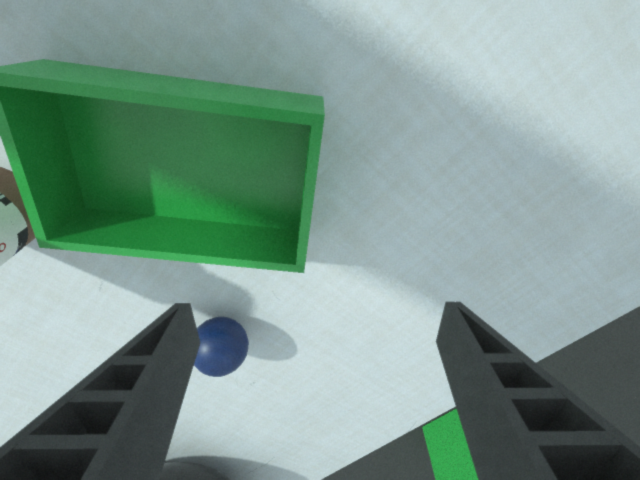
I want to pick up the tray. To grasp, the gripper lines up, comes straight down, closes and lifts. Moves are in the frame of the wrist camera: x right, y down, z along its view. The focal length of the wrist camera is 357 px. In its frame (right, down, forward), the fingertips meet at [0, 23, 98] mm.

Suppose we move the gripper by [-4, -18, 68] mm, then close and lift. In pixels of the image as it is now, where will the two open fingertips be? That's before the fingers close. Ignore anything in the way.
[236, 250] and [381, 249]

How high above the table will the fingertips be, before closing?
18 mm

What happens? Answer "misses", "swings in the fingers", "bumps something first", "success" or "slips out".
bumps something first
